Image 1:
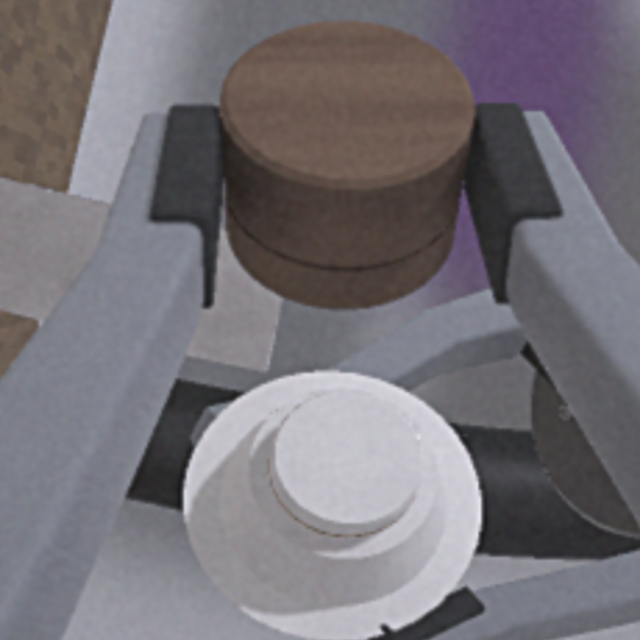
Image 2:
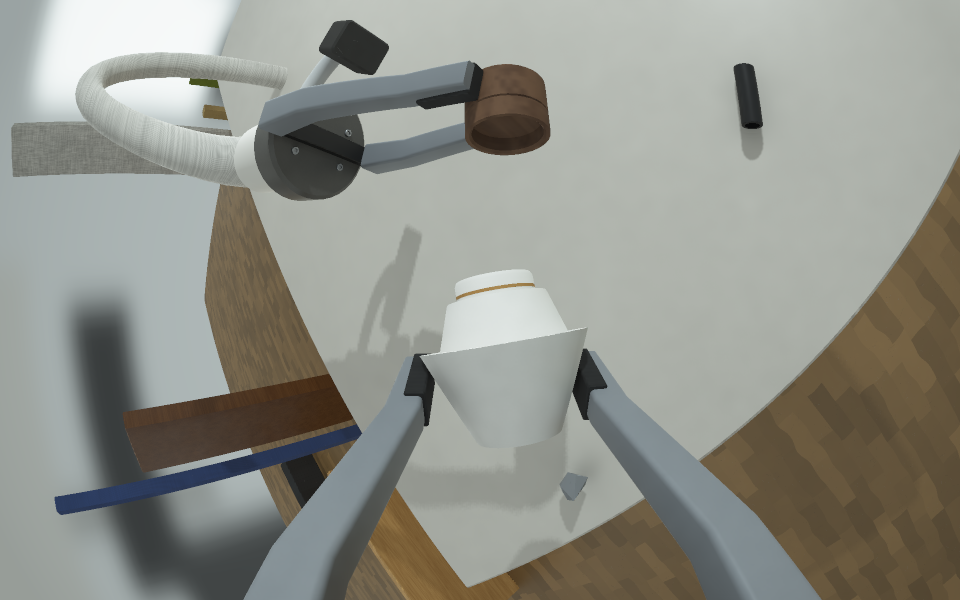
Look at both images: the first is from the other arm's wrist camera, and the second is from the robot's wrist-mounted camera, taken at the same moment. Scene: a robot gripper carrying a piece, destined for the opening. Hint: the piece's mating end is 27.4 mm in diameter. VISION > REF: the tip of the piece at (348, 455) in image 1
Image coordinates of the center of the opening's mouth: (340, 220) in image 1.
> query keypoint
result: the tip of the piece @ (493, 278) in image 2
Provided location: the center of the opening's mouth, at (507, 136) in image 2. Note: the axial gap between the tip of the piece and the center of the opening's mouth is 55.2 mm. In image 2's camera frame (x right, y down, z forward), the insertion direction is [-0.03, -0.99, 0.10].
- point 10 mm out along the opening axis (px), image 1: (338, 265)
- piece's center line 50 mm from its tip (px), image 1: (319, 544)
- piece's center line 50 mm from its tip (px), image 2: (517, 420)
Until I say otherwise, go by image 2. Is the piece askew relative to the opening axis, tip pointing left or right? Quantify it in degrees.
left, 8°
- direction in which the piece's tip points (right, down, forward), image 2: [-0.17, -0.98, 0.11]
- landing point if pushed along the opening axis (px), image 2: (488, 137)
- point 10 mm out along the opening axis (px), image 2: (509, 159)
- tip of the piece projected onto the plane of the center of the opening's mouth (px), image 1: (367, 255)
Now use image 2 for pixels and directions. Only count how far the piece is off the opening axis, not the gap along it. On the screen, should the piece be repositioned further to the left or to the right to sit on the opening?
It should be repositioned further to the right.
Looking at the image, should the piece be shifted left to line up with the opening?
No
